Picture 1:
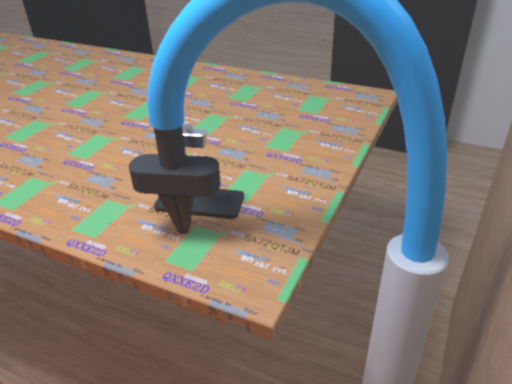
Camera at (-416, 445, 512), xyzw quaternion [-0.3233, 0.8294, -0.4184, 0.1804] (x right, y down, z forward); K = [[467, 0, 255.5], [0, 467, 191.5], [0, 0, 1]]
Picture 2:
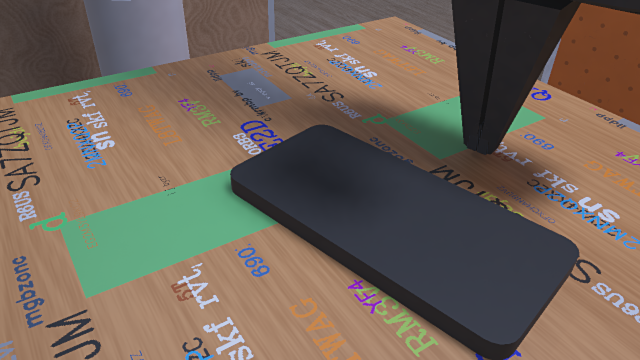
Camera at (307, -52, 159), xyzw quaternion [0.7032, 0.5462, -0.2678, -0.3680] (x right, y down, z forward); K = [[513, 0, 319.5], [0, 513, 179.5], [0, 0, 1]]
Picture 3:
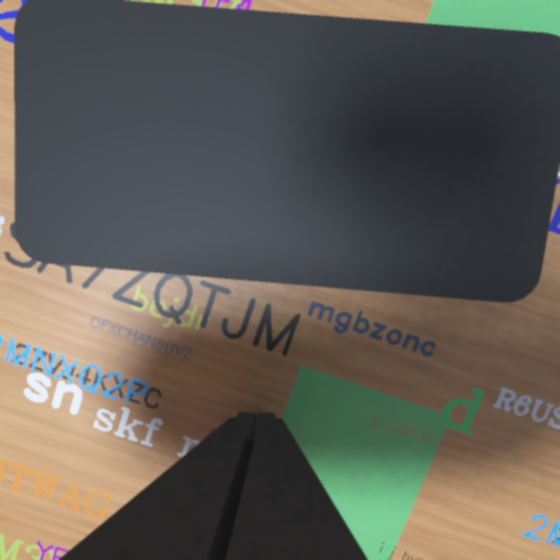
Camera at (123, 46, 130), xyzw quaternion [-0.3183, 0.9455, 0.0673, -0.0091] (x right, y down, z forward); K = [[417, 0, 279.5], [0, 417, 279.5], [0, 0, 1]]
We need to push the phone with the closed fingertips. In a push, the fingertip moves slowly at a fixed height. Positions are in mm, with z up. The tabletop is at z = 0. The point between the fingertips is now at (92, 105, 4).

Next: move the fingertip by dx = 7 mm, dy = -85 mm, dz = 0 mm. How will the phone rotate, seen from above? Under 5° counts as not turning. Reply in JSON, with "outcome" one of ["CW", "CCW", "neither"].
{"outcome": "CCW"}
